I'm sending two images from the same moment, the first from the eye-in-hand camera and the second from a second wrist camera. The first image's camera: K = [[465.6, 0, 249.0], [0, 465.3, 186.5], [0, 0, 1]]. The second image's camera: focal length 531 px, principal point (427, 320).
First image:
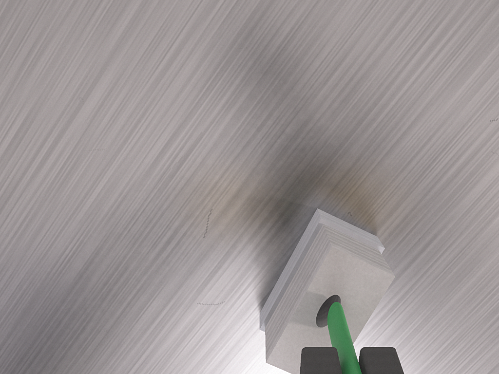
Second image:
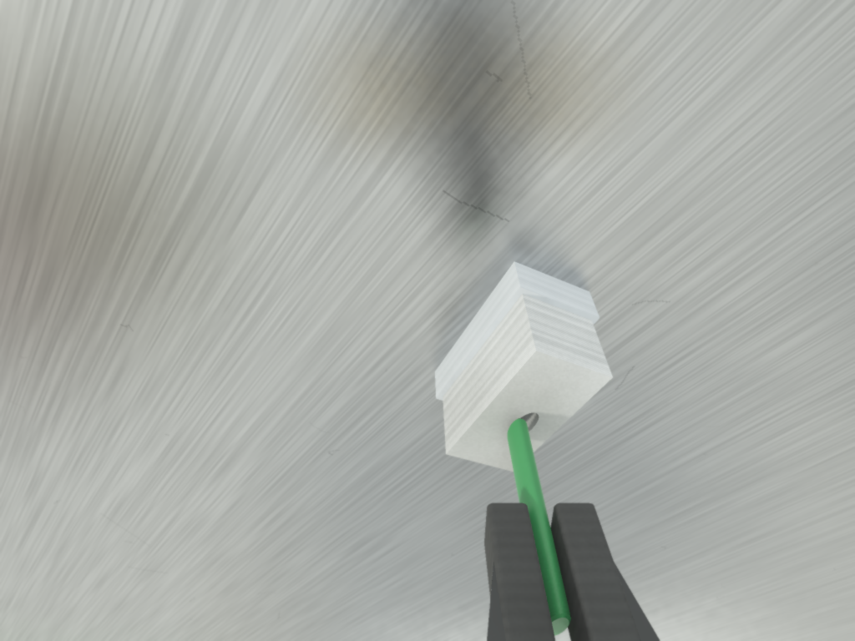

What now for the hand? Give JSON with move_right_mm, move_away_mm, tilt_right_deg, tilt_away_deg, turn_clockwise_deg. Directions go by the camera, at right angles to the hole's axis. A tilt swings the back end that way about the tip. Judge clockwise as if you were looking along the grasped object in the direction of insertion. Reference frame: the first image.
{"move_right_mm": -1.4, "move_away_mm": -1.5, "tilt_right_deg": 1, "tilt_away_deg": 2, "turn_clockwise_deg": 26}
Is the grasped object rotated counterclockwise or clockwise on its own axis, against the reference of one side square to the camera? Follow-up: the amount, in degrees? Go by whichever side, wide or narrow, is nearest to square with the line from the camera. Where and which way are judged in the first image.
15° clockwise
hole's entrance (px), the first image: (328, 311)
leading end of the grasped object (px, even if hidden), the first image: (335, 318)
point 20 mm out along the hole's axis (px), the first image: (340, 355)
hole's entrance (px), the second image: (522, 426)
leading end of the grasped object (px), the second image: (516, 430)
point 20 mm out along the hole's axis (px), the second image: (537, 506)
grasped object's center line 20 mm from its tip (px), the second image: (534, 514)
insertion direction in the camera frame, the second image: [-0.02, -0.67, 0.74]
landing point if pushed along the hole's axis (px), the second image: (515, 423)
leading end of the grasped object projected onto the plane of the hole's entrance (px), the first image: (334, 314)
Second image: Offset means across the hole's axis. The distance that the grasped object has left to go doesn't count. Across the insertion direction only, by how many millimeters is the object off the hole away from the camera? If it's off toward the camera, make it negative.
-1 mm
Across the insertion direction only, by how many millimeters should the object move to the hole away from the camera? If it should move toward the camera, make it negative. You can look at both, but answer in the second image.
+1 mm
